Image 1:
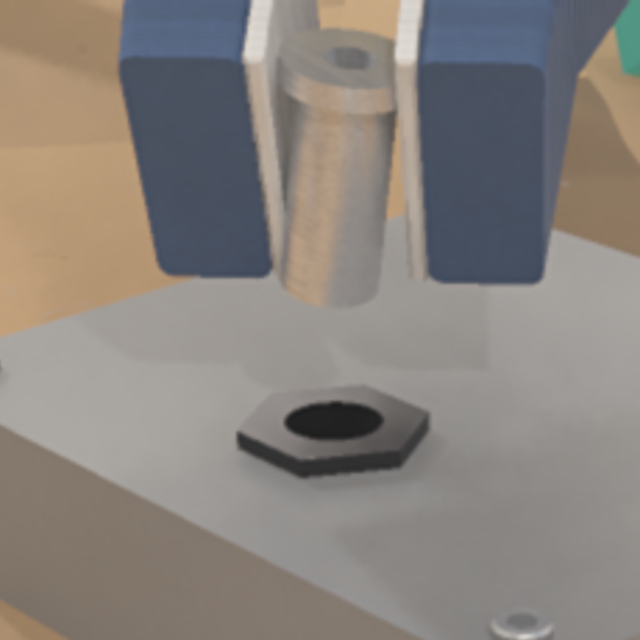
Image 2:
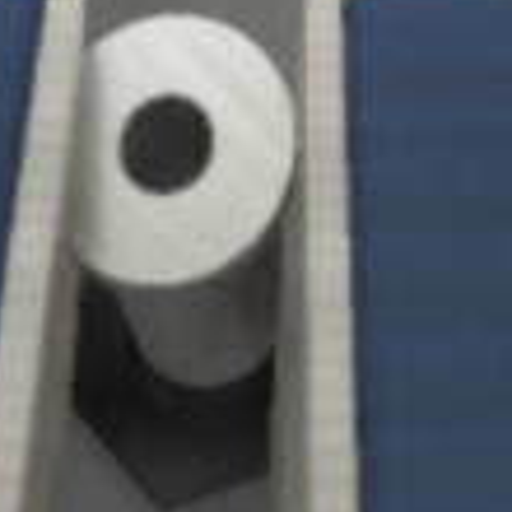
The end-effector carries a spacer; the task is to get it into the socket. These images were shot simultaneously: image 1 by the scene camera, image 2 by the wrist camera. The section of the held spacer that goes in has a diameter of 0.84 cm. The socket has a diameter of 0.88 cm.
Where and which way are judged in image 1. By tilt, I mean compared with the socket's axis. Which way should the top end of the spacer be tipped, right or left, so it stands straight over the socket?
It should be tipped left.
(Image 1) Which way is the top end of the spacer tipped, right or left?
It's tipped right.
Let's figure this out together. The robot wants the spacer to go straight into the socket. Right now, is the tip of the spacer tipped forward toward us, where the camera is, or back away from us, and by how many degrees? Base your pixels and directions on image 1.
Back away from us, 8.5 degrees.
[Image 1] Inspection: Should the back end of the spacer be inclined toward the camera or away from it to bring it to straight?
The back end should be inclined 8.5° away from the camera.
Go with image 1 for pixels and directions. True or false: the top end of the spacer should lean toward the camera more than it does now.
False
